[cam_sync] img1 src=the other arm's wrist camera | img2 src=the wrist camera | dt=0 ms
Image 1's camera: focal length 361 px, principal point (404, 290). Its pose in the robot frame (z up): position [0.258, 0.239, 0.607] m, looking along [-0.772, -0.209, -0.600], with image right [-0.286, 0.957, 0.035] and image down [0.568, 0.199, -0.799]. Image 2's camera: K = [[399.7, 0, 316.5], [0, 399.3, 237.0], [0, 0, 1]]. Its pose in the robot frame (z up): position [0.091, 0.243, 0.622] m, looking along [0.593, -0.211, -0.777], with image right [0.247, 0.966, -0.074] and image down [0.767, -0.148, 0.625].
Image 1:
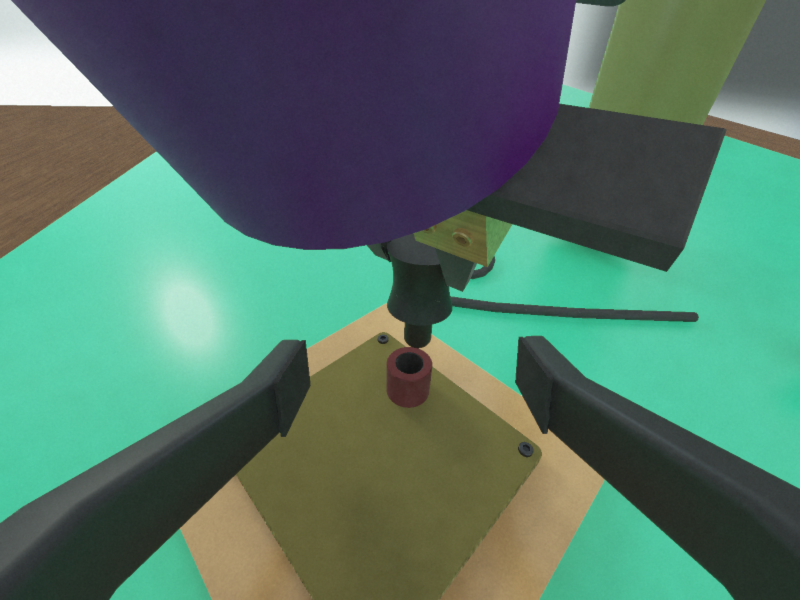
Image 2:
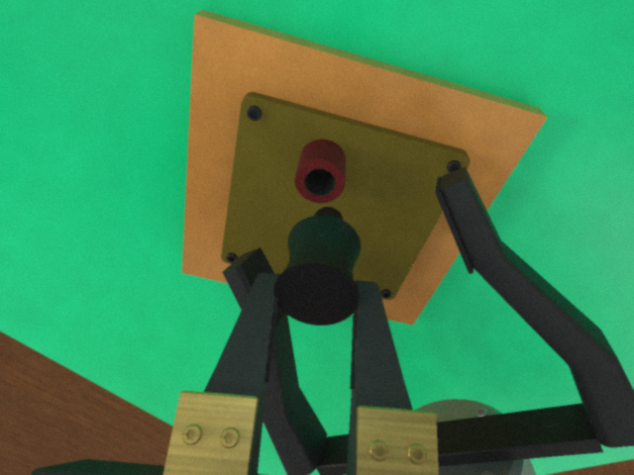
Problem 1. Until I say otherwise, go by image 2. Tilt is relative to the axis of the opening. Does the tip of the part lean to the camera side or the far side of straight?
It leans to the far side, by 3°.
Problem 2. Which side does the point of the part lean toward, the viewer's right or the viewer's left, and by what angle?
The viewer's right, 2°
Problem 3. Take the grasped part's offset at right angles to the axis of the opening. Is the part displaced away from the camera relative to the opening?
Yes
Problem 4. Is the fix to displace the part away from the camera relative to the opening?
No
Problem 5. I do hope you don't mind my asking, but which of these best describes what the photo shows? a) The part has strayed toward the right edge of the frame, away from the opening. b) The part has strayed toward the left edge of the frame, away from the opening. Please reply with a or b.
a
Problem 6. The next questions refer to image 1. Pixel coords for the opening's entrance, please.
(409, 362)
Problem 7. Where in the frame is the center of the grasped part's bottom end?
(417, 340)
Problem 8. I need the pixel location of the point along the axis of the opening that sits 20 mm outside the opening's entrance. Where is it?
(411, 325)
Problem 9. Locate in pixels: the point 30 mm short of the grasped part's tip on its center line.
(422, 268)
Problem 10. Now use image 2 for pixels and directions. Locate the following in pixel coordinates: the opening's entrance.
(319, 182)
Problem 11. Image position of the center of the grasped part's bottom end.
(328, 217)
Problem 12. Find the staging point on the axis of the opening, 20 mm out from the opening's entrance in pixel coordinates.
(315, 214)
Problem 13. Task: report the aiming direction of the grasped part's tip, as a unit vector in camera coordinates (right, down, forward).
[0.11, -0.58, 0.80]
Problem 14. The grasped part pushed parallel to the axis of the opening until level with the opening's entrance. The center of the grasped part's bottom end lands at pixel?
(330, 190)
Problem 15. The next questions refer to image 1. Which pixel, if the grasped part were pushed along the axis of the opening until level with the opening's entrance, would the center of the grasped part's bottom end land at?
(414, 371)
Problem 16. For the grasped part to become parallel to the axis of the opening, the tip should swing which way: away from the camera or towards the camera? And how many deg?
Away, 3°
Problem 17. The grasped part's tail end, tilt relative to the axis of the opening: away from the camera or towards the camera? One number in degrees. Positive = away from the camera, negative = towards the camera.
3
